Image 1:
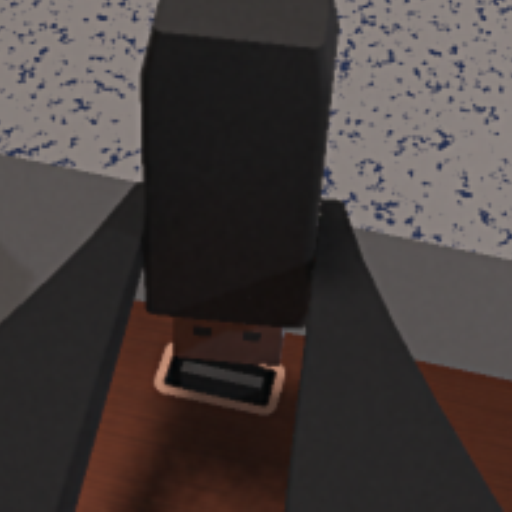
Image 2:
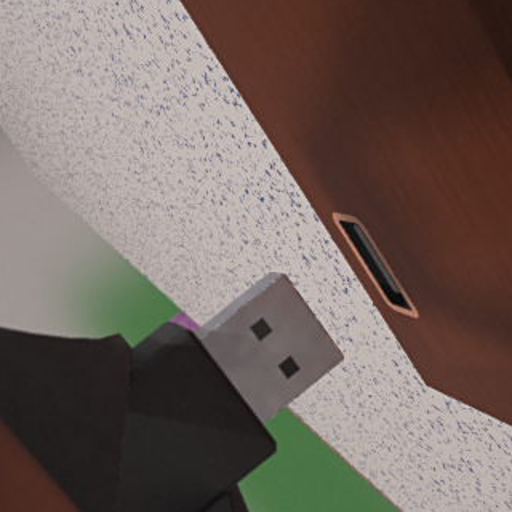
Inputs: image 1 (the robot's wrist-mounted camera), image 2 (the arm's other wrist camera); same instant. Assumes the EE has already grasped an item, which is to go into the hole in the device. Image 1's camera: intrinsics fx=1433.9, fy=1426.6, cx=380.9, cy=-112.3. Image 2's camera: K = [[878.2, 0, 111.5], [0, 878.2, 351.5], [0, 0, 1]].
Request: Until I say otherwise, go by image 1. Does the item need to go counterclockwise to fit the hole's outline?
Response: No
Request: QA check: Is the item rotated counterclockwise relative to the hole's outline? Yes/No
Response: Yes
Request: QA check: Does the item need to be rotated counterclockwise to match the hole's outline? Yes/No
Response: No
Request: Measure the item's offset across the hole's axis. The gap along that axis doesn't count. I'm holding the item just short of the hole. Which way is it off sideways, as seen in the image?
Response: Right.
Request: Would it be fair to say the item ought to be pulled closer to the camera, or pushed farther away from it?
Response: pushed
